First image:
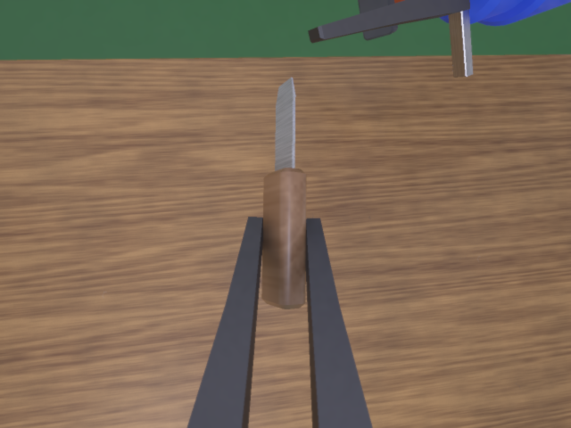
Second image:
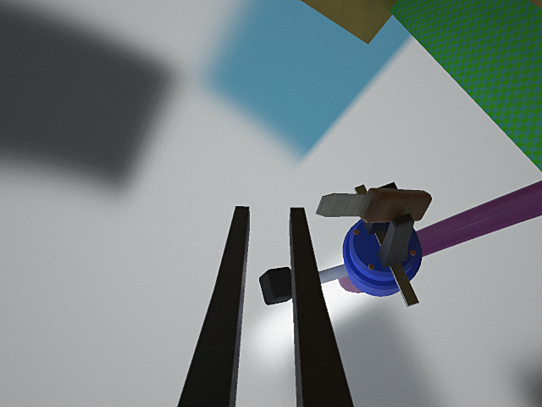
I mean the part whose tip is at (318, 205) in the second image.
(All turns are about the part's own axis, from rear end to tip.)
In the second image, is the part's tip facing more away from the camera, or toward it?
Toward
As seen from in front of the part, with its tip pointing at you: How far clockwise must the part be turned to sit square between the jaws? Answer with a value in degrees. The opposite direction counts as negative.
+30
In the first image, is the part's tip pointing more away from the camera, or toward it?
Away
